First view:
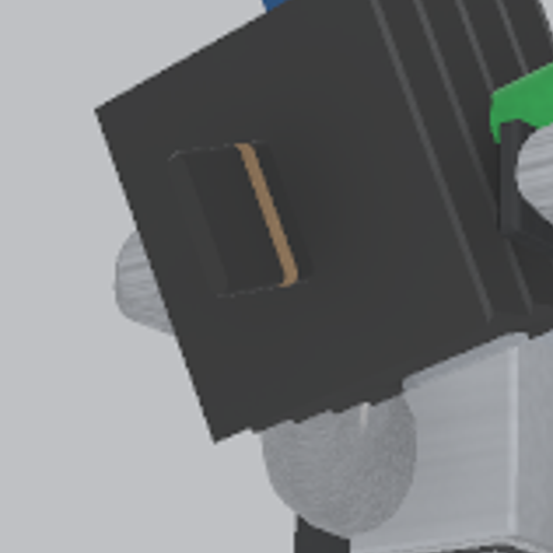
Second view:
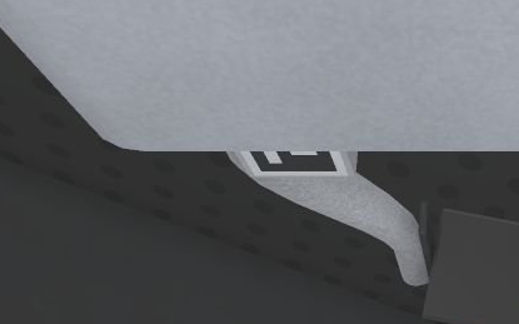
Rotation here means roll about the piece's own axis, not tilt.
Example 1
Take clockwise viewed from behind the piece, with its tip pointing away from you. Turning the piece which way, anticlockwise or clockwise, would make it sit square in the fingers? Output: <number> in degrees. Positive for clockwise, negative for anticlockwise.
-10.8
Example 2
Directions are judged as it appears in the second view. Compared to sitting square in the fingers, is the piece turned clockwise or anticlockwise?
clockwise
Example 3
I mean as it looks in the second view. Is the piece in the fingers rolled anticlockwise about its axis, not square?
no
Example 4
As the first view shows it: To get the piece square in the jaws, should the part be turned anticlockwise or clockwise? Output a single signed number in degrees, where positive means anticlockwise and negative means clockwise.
-10.8
